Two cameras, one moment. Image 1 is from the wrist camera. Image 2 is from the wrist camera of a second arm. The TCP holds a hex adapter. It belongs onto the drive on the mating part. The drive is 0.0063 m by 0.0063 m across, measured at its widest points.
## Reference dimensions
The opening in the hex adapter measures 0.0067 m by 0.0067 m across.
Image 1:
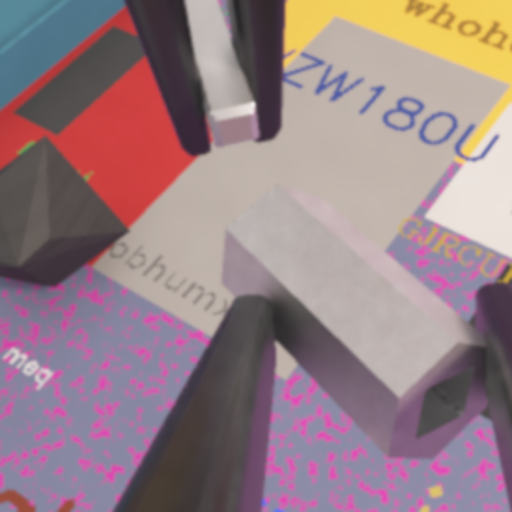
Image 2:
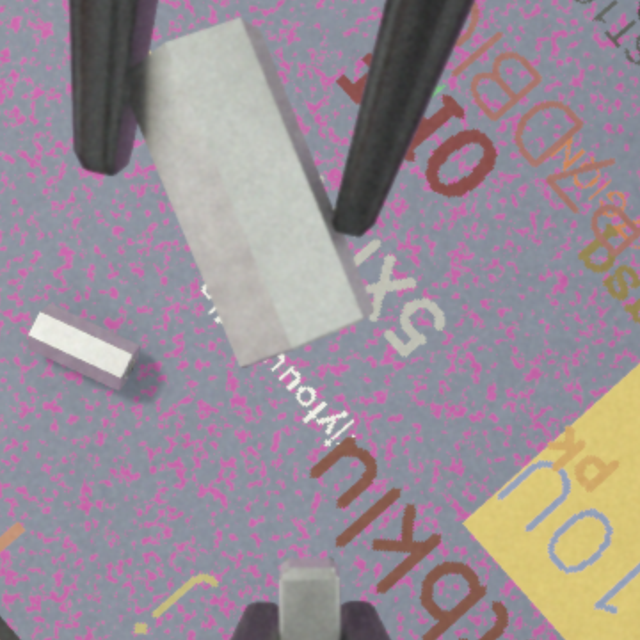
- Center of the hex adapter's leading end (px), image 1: [270, 238]
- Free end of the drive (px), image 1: [236, 129]
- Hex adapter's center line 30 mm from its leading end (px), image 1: [436, 394]
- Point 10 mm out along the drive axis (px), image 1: [250, 174]
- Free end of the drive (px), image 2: [309, 563]
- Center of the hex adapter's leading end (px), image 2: [309, 340]
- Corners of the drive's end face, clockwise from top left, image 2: [285, 557], [333, 556], [334, 568], [284, 569]
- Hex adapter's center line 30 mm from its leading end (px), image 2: [196, 66]
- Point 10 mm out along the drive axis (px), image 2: [308, 470]
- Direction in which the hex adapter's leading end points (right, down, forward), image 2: [0.38, 0.92, 0.08]
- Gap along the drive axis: 23.8 mm
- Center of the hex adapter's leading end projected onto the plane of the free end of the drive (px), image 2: [311, 566]
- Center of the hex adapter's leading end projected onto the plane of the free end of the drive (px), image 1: [233, 122]
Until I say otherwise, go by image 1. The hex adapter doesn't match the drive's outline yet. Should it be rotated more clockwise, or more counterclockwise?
It should be rotated more counterclockwise.
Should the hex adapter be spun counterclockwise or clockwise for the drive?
Counterclockwise
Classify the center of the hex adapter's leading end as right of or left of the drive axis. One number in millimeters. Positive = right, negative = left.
-0.1
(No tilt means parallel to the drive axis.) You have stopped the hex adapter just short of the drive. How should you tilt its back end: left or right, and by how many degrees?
Left, 22°
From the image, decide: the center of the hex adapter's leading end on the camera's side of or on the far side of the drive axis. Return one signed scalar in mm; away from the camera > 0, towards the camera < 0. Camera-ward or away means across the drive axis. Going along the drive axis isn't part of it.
-1.4
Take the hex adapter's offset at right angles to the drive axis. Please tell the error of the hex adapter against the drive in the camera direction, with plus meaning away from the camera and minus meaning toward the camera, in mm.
-1.4 mm
